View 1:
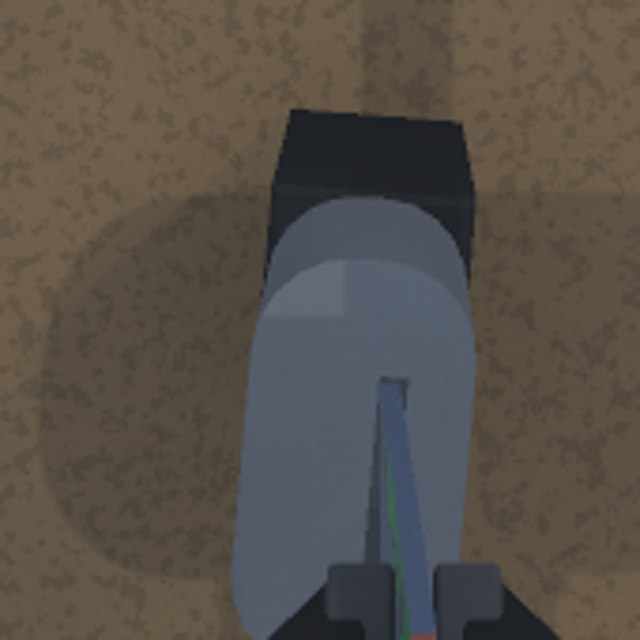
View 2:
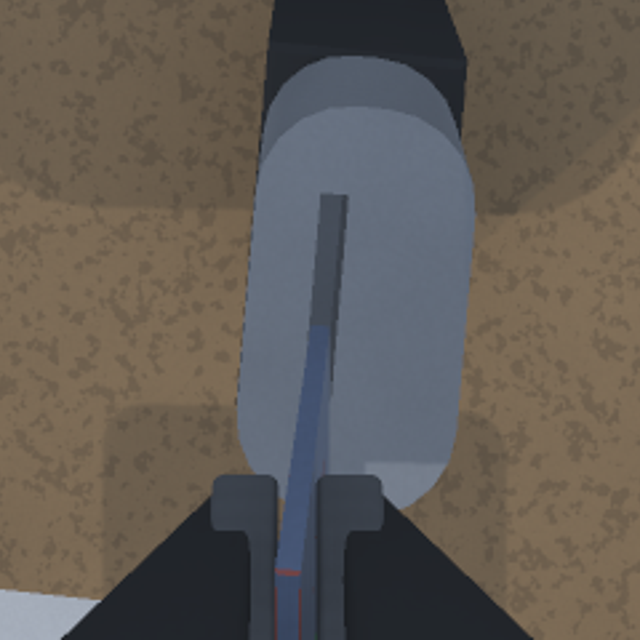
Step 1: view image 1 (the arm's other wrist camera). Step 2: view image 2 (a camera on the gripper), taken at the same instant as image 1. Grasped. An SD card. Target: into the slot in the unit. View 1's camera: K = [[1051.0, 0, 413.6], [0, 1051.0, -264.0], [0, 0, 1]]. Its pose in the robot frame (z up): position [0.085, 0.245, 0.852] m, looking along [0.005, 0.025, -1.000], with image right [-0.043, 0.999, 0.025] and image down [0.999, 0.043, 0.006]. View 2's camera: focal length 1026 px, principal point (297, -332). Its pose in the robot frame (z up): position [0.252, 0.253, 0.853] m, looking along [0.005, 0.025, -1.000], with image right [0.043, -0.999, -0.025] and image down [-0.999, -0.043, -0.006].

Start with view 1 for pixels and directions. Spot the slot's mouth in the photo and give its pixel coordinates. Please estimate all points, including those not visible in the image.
(384, 482)
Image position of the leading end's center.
(390, 492)
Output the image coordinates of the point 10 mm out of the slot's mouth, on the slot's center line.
(384, 547)
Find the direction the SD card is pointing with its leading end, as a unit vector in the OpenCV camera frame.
[-0.11, -0.01, 0.99]
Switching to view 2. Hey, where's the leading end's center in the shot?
(320, 433)
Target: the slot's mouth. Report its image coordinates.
(325, 296)
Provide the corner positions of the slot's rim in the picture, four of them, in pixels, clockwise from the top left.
(320, 192), (348, 195), (330, 401), (302, 398)
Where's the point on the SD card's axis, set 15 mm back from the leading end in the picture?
(307, 546)
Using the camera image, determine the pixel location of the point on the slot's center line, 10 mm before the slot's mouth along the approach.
(326, 350)
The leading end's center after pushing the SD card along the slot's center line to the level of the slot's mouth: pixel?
(320, 359)
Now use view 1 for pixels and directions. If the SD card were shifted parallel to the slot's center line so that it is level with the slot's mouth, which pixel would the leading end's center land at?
(390, 418)
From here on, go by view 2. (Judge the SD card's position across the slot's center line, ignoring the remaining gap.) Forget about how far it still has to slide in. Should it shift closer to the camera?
Yes
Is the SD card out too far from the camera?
Yes
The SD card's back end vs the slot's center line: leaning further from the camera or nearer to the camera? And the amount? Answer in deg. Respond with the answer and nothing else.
0°
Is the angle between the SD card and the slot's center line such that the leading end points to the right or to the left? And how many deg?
5° right
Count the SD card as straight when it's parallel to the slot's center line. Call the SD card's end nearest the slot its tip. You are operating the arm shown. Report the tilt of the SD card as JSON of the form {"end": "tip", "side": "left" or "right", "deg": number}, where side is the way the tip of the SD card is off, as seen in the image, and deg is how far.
{"end": "tip", "side": "right", "deg": 5}
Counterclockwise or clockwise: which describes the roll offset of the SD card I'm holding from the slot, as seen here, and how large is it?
Counterclockwise, 5°.
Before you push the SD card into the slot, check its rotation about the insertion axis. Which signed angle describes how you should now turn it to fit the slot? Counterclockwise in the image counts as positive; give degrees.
-5°
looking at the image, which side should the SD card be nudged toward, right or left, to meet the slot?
right
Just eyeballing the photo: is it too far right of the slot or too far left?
It's too far left.
